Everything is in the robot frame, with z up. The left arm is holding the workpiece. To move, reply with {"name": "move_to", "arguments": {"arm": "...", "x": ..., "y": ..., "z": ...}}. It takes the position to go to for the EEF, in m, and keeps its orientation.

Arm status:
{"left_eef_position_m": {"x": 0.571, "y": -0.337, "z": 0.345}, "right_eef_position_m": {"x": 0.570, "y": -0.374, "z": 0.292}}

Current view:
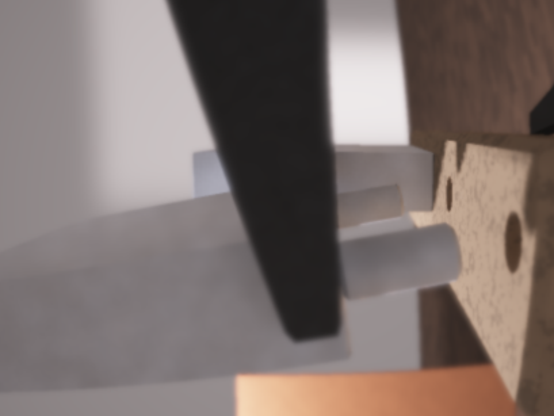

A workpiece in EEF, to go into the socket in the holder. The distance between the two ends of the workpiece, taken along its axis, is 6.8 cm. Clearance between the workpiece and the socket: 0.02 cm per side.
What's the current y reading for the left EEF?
-0.337
